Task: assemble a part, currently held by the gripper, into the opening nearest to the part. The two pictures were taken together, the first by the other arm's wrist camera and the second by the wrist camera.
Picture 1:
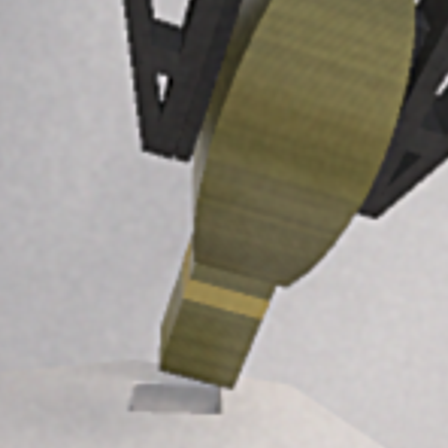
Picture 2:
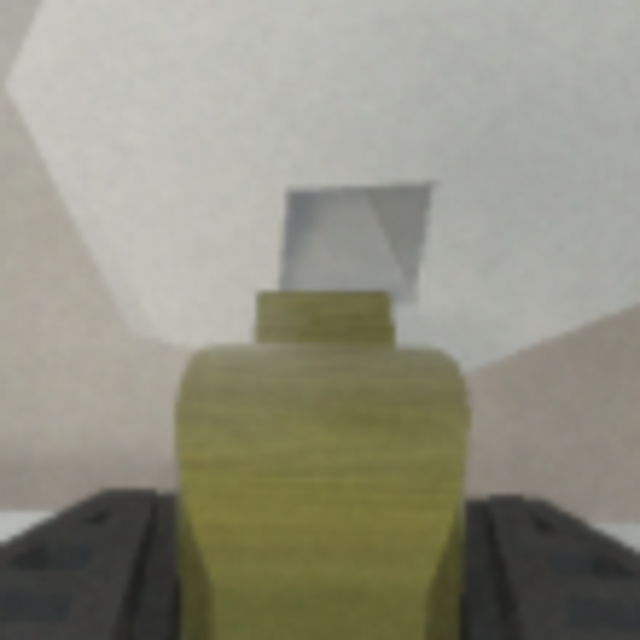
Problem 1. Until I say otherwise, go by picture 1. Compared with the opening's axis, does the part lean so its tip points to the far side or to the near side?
far side
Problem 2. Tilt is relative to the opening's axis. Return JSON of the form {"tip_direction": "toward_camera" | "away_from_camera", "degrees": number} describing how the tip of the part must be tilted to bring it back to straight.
{"tip_direction": "toward_camera", "degrees": 16}
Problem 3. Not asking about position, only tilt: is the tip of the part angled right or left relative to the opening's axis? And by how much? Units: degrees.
15° left
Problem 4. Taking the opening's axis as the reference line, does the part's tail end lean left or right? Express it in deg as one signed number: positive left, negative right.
-15
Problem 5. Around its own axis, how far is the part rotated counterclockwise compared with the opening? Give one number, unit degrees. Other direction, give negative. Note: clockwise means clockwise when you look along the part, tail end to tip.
+3
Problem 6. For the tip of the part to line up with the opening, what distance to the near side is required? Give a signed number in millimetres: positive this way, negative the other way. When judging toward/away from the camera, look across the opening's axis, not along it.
+7.9
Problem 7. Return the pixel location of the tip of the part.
[195, 359]
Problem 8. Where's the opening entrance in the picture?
[175, 397]
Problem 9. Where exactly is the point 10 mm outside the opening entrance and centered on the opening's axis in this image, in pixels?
[179, 323]
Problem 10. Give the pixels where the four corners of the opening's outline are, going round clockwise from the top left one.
[134, 381], [218, 384], [220, 414], [129, 410]
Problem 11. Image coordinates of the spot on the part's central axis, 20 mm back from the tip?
[244, 230]
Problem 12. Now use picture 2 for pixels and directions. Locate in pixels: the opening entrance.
[355, 250]
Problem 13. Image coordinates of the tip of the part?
[323, 350]
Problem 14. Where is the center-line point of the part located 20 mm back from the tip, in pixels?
[322, 457]
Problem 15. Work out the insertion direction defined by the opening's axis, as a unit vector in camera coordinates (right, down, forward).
[-0.25, -0.69, 0.69]
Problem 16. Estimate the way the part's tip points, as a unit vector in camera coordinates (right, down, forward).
[-0.01, -0.47, 0.88]
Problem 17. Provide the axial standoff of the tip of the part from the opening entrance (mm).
2.8
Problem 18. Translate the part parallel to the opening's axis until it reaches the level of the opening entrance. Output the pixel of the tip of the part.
[315, 329]
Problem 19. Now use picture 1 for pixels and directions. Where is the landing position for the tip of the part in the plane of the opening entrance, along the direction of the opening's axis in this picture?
[194, 379]
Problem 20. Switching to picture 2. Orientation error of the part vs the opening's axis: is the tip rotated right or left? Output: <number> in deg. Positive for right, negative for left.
+8
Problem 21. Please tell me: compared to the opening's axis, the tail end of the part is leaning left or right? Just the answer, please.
left
